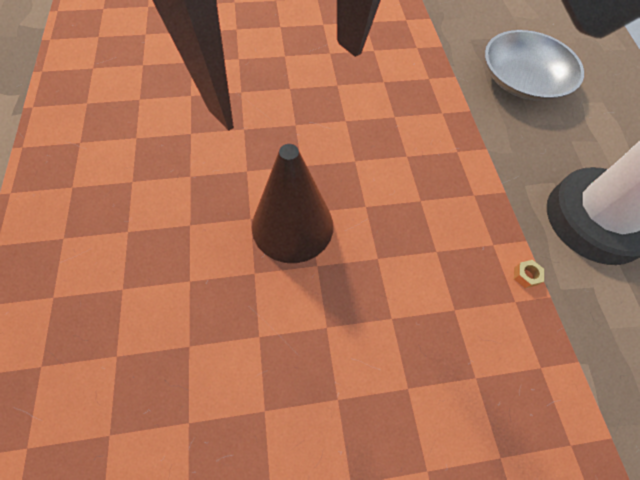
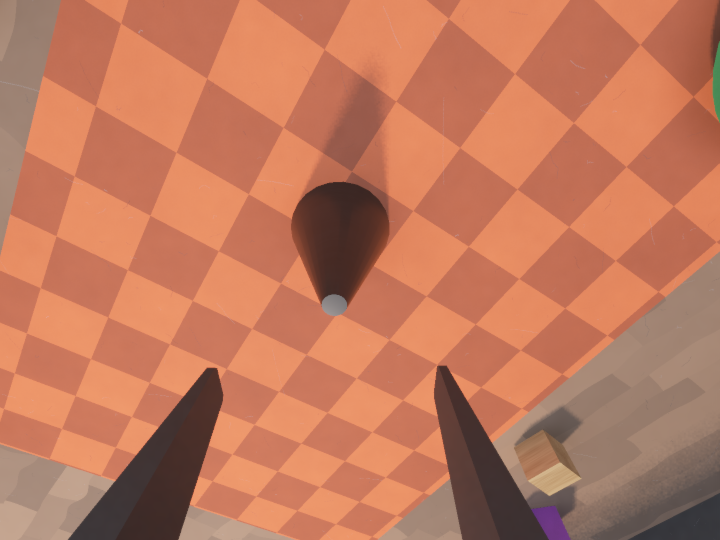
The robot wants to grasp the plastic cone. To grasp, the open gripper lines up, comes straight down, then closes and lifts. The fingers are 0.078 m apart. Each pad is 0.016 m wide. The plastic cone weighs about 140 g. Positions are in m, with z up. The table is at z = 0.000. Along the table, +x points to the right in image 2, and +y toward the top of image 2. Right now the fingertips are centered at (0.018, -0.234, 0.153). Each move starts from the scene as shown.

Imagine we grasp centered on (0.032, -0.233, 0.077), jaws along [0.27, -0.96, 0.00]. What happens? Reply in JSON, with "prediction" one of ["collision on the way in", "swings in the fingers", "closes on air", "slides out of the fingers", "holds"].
{"prediction": "slides out of the fingers"}

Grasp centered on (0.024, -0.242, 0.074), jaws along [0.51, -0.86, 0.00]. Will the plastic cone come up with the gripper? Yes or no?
Yes

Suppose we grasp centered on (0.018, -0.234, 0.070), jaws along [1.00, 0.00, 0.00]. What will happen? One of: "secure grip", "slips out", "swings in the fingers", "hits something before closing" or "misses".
secure grip

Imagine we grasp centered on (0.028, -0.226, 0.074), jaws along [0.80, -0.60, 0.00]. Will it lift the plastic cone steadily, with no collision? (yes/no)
no

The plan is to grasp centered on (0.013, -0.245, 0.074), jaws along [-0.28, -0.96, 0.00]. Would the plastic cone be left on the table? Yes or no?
No

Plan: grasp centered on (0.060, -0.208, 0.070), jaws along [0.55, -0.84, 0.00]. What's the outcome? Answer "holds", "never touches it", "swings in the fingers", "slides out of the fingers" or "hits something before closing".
never touches it
